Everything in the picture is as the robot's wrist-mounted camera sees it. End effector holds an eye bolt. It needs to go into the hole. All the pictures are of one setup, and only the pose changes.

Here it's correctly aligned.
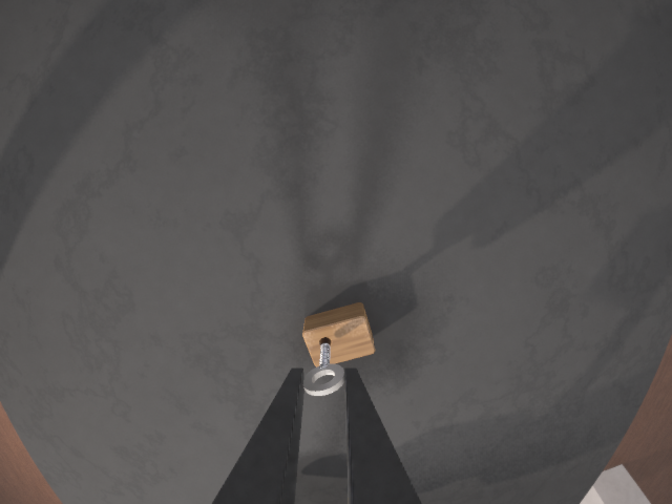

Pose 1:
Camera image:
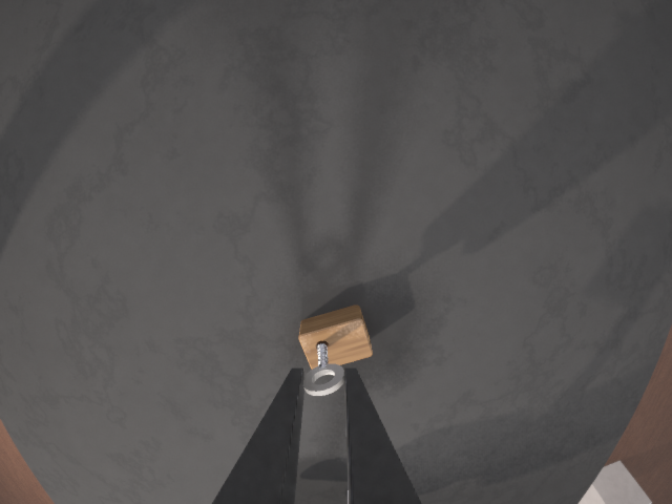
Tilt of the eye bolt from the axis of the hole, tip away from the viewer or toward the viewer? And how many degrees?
0°
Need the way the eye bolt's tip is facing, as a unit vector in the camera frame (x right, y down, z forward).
[-0.06, -0.27, 0.96]

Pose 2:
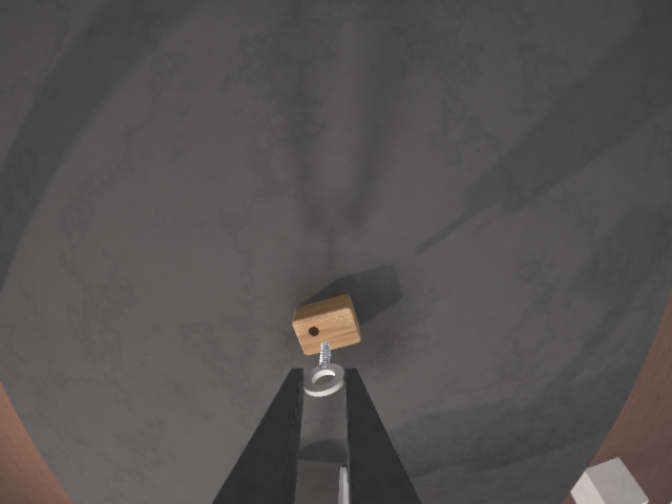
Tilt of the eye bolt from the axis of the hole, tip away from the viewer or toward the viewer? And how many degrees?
0°
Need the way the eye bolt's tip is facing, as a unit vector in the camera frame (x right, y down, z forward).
[-0.01, -0.31, 0.95]

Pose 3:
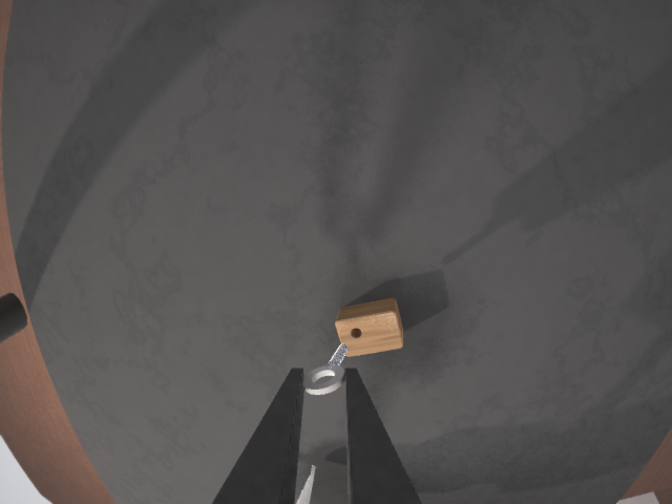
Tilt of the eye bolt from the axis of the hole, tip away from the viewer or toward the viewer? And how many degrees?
toward, 3°
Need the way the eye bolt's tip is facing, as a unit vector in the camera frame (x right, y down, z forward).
[0.34, -0.29, 0.90]
